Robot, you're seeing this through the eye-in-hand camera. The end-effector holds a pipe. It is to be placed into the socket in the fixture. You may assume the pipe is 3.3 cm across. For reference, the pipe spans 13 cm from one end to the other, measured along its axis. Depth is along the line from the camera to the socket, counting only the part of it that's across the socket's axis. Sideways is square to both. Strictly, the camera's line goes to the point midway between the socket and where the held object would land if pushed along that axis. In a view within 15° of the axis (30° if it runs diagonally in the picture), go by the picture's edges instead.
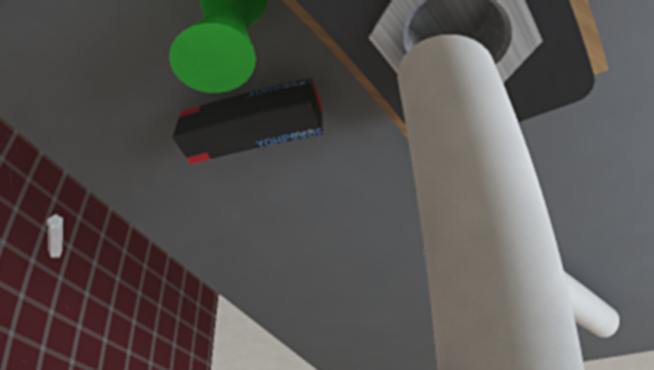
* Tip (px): (446, 74)
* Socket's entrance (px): (458, 36)
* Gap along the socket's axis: 0.0096 m
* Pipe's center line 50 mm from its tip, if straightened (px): (475, 180)
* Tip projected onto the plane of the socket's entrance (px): (442, 59)
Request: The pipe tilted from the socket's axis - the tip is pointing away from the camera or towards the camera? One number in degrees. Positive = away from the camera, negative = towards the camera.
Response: -3
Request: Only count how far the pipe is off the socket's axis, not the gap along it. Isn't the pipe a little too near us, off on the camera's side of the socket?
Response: No
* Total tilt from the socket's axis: 3°
